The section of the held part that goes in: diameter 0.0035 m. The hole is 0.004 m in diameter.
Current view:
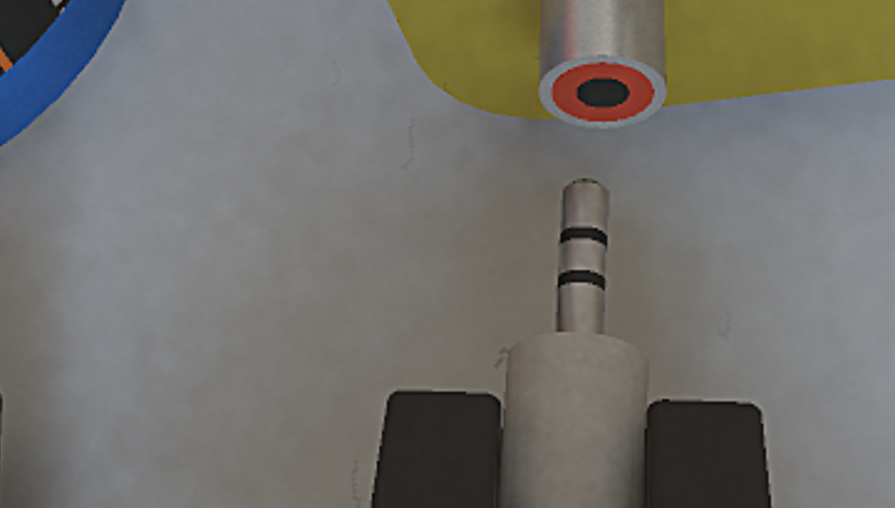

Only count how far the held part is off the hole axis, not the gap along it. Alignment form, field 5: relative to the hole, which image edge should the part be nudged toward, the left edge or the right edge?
Right edge

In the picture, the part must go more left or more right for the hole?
More right

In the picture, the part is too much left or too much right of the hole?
Too much left

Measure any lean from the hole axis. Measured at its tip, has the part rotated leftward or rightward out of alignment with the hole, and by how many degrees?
Rightward, 2°

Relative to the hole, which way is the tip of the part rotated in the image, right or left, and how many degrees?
Right, 2 degrees

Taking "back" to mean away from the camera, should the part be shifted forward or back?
forward

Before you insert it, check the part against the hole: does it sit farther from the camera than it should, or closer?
Farther

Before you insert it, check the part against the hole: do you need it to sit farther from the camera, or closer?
Closer

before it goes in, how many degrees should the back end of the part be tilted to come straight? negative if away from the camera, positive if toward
+4°

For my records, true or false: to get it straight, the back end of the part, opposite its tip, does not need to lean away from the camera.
True

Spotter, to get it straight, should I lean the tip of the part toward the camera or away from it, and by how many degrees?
Away from the camera, 4°
